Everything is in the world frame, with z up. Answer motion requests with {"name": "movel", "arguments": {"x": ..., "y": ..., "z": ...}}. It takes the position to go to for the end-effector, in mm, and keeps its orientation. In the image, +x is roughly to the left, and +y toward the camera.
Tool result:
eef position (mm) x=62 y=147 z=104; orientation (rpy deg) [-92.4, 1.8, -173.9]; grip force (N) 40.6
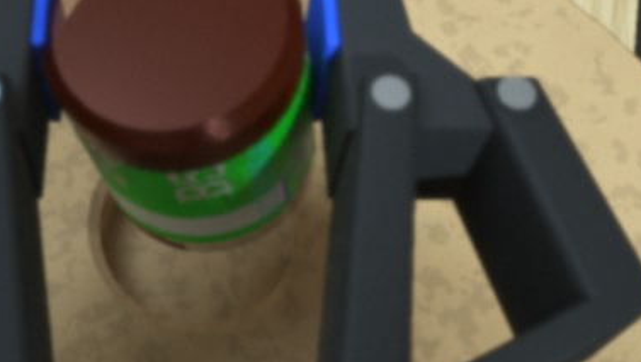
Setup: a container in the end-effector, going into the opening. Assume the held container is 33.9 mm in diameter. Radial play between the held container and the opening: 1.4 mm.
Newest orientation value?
[-92.4, 1.8, -173.9]
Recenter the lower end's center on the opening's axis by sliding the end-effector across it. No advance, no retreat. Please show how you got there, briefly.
Now at x=62 y=147 z=104
Move by x=2 y=2 z=0
x: 62 + 2 = 64
y: 147 + 2 = 149
z: 104 + 0 = 104
Final answer: {"name": "movel", "arguments": {"x": 64, "y": 149, "z": 104}}
